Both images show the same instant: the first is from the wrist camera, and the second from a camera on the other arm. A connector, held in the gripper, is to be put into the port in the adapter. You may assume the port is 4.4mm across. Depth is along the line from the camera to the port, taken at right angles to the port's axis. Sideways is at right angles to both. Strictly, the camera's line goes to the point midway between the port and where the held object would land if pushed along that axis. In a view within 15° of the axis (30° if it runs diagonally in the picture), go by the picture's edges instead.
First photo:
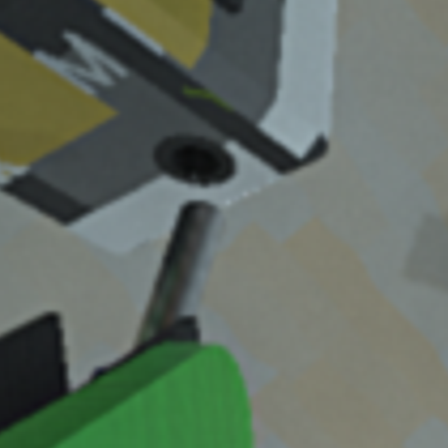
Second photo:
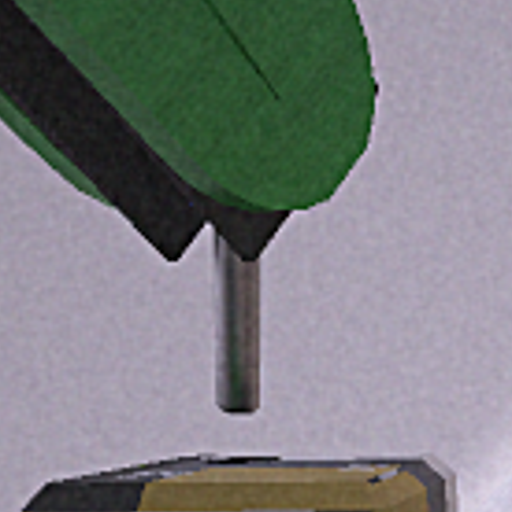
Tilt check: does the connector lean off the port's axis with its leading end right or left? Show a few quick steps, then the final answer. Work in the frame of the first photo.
Leading end at [205, 209]
10 mm back along its center line: [172, 307]
If it were straight, that would be at [195, 308]
The difference has a component of 22.7 px left
At about 12.66 px/mm, that's 22.7 / 12.66 = 1.8 mm
Its tail end leans asin(1.8 / 10) = 10° that way, so its leading end points right
=> right
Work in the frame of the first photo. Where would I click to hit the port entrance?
[195, 161]
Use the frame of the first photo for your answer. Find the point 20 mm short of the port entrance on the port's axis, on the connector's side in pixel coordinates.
[173, 361]
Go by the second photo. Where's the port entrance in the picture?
[241, 460]
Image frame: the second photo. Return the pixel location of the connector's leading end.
[238, 411]
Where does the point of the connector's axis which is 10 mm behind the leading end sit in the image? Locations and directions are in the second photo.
[237, 303]
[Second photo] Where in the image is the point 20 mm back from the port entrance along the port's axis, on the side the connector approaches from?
[214, 236]
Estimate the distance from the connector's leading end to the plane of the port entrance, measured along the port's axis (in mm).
4.5
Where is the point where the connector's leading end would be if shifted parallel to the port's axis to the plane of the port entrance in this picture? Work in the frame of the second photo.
[243, 459]
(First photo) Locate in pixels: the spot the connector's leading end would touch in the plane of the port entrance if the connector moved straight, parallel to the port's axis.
[209, 167]
